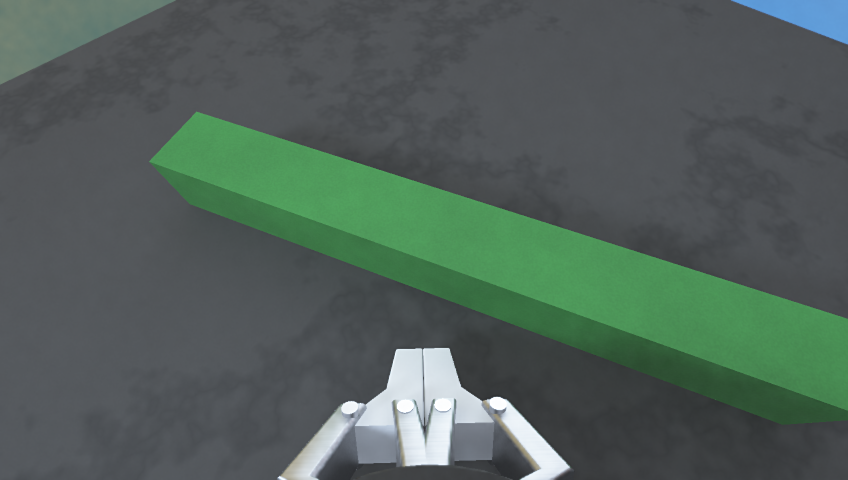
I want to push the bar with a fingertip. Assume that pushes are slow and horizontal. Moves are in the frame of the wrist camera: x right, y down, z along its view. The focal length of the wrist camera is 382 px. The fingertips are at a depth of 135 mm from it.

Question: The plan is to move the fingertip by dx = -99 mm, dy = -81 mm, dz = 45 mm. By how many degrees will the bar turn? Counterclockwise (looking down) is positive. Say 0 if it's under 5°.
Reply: -8

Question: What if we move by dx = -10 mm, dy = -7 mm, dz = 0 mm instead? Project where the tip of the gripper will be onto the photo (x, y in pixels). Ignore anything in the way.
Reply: [393, 343]

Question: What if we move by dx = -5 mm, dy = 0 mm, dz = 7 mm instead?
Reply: [410, 358]

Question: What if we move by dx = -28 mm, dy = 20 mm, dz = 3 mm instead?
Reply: [345, 416]
